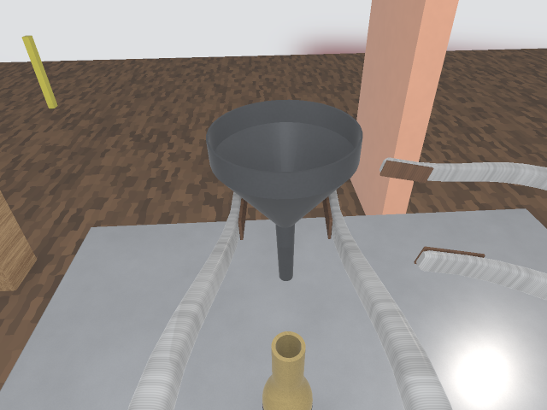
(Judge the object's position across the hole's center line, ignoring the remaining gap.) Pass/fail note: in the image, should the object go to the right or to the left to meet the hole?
To the right
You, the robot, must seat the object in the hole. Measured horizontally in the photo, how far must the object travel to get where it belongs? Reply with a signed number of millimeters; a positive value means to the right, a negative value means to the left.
+1.7 mm
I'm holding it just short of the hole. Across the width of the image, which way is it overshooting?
To the left.
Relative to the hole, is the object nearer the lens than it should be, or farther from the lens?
Farther
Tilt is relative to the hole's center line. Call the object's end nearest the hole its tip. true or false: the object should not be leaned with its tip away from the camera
true
